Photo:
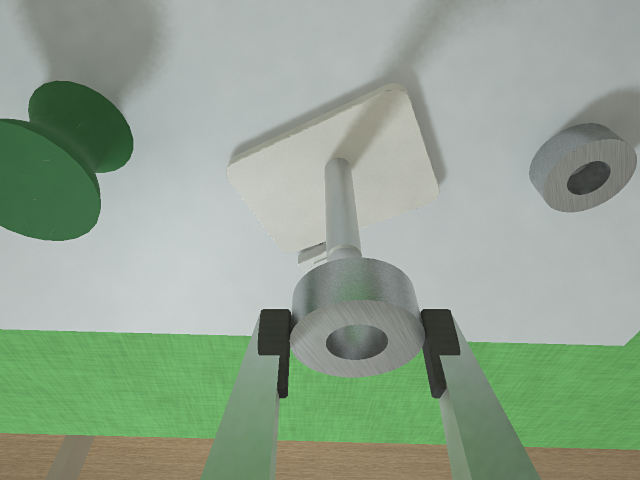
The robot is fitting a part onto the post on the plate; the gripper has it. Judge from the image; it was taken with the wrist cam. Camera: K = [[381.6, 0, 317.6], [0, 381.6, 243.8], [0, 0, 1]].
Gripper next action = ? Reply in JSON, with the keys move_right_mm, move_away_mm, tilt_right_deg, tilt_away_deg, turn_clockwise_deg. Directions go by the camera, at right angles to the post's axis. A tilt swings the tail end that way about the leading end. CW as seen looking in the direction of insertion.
{"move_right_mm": -1.9, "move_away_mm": -0.7, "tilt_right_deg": 0, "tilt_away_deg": 0, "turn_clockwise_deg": 0}
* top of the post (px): x=344, y=259
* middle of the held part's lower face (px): x=353, y=300
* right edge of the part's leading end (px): x=414, y=296
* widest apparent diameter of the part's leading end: 122 px
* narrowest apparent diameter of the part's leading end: 78 px
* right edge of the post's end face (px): x=359, y=257
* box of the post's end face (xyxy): [328, 247, 359, 269]
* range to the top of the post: 14.4 cm
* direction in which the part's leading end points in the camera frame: [0.00, -0.67, 0.74]
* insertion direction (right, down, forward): [0.00, -0.67, 0.74]
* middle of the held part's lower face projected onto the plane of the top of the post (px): x=349, y=260
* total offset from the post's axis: 2 mm
